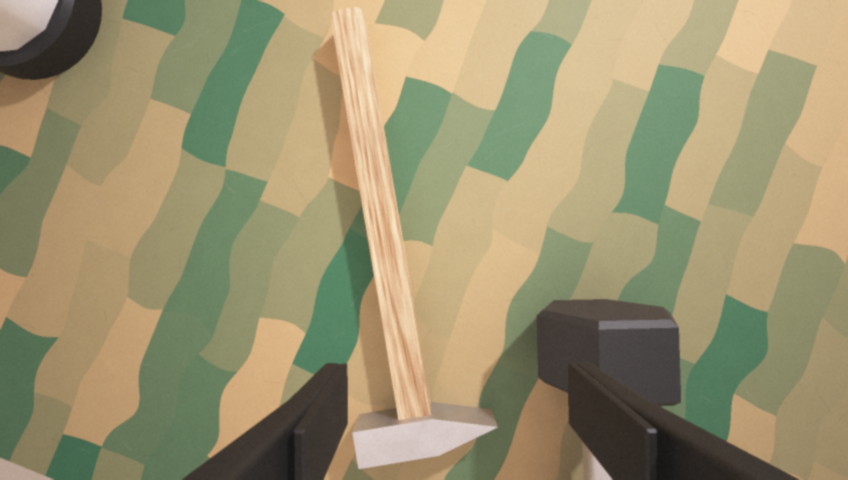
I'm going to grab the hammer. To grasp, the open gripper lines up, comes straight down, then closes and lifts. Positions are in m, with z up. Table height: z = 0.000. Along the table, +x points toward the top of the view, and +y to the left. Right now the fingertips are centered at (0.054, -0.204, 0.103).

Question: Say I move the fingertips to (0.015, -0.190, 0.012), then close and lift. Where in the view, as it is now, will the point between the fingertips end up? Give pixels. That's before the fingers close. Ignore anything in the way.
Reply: (420, 391)

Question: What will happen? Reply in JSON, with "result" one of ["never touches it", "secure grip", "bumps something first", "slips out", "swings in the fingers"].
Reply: {"result": "secure grip"}
